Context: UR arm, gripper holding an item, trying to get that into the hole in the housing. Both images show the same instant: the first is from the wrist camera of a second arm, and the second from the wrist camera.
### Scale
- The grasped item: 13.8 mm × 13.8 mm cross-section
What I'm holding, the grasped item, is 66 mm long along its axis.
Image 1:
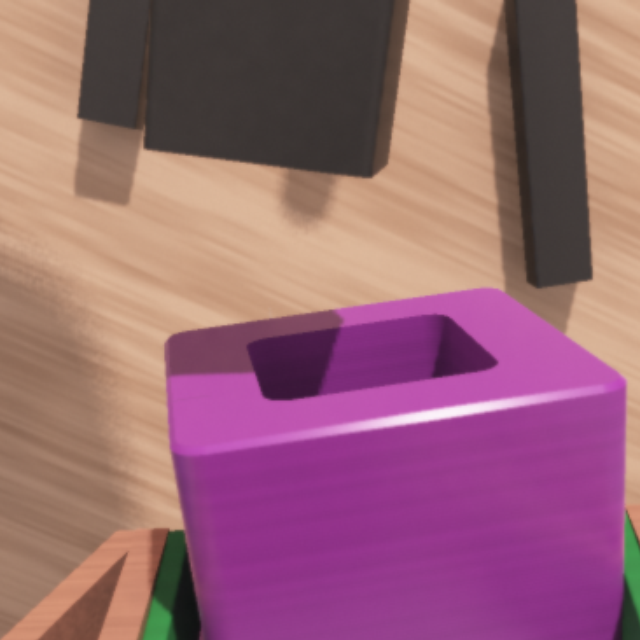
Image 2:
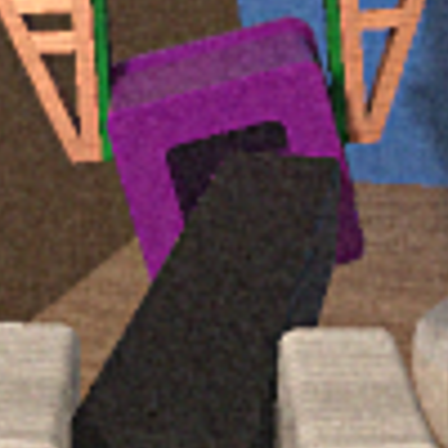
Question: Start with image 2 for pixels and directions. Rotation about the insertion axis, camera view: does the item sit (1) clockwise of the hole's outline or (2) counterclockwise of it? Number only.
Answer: 1

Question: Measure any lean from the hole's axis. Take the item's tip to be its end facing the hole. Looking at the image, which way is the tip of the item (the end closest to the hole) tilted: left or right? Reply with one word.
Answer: right

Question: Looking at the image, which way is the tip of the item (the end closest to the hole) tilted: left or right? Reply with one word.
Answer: right

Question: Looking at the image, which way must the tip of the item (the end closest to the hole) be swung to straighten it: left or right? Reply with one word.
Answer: left

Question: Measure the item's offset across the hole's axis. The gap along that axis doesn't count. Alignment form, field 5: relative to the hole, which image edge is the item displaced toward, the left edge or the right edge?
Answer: Right edge

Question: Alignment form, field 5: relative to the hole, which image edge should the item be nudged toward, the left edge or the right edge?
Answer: Left edge

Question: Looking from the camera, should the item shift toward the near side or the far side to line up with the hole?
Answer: Far side
